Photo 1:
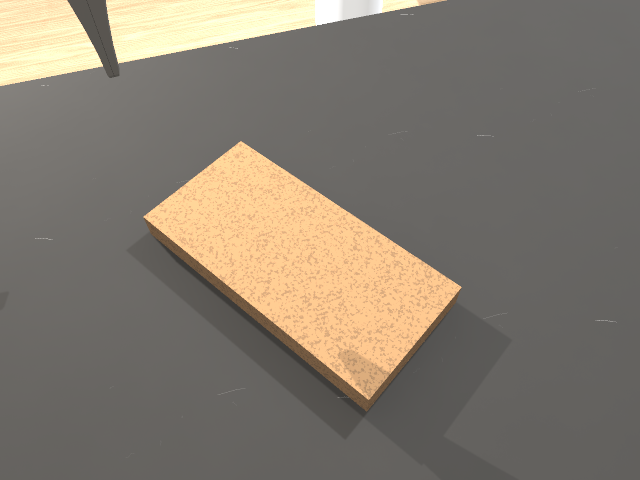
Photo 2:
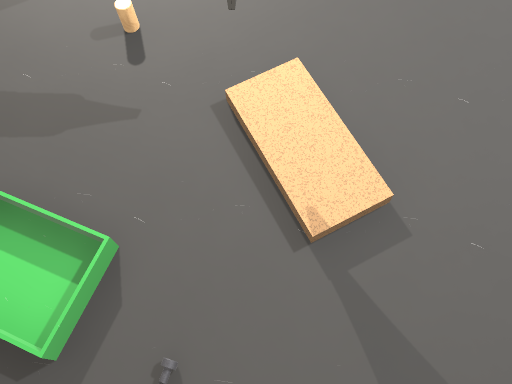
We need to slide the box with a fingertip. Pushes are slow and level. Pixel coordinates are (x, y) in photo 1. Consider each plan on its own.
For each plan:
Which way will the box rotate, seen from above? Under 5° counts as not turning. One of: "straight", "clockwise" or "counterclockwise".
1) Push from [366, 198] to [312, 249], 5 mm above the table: straight
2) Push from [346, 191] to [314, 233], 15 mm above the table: straight
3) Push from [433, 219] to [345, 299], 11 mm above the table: clockwise
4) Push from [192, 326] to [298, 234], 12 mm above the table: clockwise
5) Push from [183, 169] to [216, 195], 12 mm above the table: straight
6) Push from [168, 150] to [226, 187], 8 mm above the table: straight
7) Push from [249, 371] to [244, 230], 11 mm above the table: clockwise
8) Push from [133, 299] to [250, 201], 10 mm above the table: clockwise
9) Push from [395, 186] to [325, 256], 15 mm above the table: clockwise
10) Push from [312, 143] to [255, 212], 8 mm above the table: counterclockwise
